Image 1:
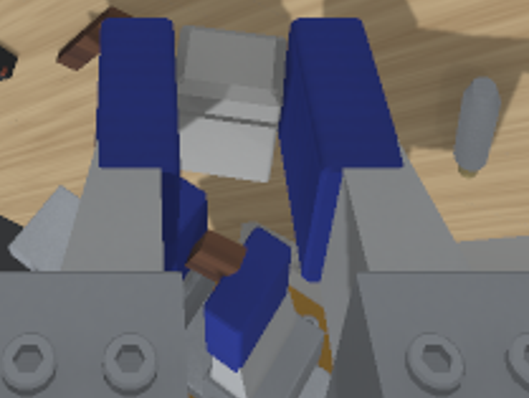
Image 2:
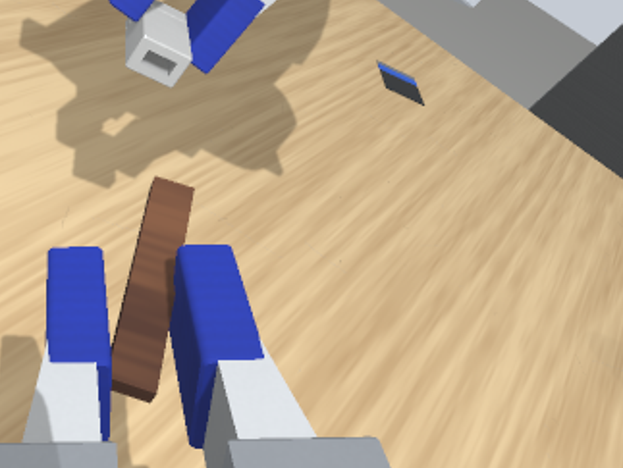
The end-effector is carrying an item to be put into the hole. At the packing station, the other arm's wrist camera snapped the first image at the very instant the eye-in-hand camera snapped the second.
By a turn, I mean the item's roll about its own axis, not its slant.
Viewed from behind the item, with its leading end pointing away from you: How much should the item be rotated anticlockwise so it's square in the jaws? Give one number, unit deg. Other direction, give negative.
9

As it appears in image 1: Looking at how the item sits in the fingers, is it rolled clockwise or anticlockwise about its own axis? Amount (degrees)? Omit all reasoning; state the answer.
Anticlockwise, 9 deg
